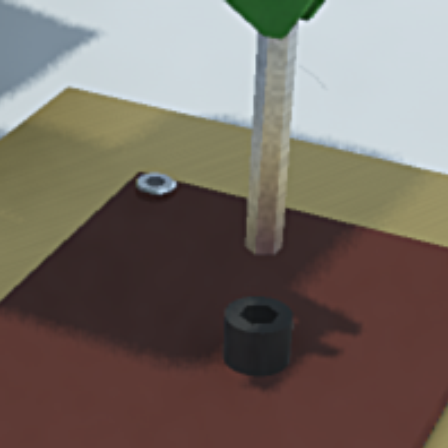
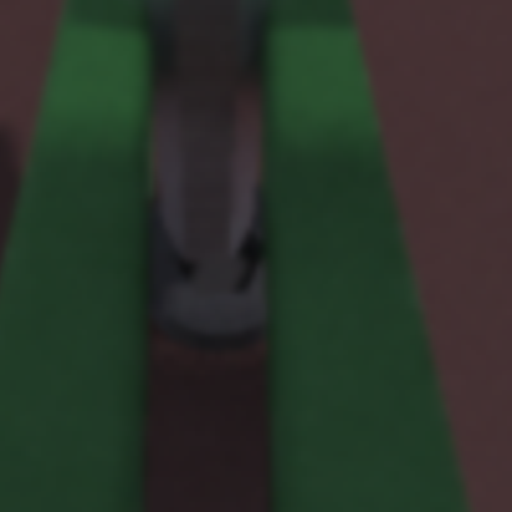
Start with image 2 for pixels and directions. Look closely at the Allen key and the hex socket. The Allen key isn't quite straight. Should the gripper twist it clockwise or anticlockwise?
anticlockwise
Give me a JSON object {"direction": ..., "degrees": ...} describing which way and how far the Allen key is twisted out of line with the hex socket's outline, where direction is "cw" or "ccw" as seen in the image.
{"direction": "cw", "degrees": 6}
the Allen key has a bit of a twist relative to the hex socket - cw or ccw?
cw
